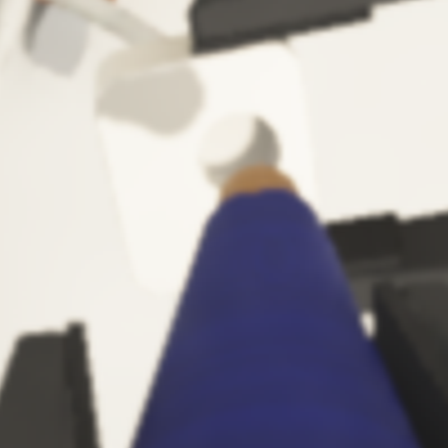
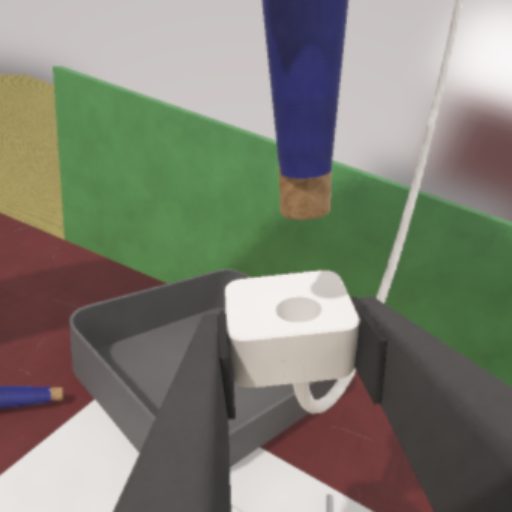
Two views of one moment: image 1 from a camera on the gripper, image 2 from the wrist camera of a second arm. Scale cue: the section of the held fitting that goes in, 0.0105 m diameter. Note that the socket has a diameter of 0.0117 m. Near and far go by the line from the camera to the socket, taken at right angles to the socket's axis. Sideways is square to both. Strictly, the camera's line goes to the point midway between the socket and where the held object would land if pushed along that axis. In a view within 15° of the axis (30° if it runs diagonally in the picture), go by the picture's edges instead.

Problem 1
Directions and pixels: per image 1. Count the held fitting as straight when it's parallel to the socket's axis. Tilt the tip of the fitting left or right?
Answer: Left
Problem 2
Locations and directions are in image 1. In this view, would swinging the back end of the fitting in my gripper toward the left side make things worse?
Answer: Yes
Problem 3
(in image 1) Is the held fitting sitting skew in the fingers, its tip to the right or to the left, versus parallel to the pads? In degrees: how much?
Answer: Right, 9°
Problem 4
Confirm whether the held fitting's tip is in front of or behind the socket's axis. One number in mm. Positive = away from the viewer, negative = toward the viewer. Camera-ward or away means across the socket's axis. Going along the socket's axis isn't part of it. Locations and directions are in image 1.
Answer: -1
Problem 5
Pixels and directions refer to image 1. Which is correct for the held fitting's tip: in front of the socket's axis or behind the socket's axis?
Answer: In front
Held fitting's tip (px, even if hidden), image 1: x=258, y=205
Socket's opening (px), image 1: x=239, y=154
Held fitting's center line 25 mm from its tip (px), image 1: x=261, y=292
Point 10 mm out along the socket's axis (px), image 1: x=246, y=177
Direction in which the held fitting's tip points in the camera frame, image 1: [0.10, -0.55, 0.83]
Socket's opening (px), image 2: x=298, y=309
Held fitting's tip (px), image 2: x=305, y=212
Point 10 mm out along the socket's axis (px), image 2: x=298, y=274
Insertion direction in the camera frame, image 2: [0.09, 0.75, 0.65]
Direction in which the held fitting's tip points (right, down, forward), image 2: [0.09, 0.81, 0.58]
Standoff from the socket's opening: 25 mm
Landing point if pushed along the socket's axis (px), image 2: x=304, y=309
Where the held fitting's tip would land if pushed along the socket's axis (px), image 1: x=240, y=144
